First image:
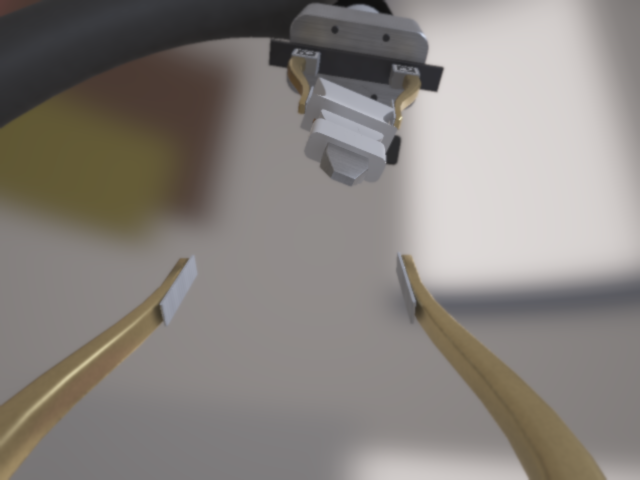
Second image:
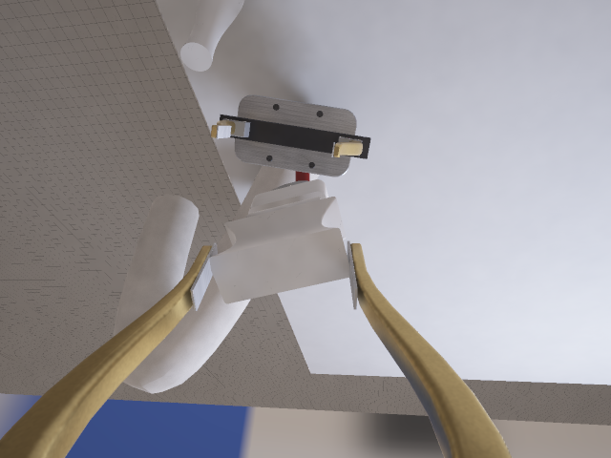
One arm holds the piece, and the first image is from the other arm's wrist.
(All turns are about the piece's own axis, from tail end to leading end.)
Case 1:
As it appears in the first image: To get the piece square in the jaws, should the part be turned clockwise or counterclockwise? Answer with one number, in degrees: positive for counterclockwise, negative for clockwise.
+13

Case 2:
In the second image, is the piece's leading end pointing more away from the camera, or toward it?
Away

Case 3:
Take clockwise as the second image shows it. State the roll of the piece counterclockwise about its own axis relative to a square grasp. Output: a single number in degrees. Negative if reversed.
+13
